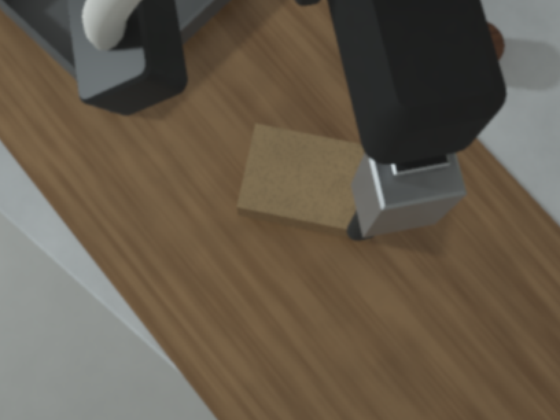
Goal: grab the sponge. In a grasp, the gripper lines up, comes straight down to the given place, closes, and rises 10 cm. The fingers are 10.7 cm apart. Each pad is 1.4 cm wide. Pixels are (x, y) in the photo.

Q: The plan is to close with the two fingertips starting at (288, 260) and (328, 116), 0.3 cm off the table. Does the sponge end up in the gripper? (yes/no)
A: yes
